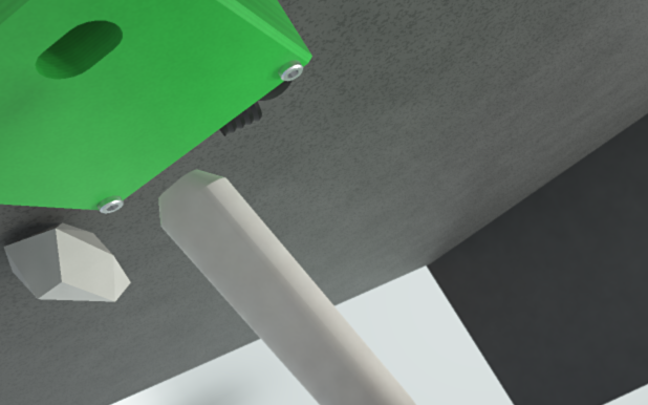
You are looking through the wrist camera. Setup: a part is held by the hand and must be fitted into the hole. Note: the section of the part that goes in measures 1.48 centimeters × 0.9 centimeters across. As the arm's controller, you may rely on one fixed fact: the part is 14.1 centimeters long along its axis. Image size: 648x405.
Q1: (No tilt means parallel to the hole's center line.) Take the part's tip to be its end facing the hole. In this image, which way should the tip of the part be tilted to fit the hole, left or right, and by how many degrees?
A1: Right, 9 degrees
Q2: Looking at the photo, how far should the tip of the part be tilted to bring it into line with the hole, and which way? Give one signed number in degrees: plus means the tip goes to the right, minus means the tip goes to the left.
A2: 9°
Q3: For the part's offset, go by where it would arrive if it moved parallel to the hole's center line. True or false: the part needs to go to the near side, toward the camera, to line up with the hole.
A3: True
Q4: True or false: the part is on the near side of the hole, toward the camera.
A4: False
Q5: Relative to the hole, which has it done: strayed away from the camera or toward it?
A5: away
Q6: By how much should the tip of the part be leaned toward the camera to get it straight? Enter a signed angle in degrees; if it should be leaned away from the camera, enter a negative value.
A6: -9°
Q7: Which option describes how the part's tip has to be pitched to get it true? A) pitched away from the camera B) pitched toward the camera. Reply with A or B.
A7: A
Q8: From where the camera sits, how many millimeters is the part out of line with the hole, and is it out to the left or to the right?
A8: 1.9 mm, to the right
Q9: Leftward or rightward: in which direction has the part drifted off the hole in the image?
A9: Rightward
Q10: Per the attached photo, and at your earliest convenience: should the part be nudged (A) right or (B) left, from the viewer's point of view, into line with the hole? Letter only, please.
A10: B
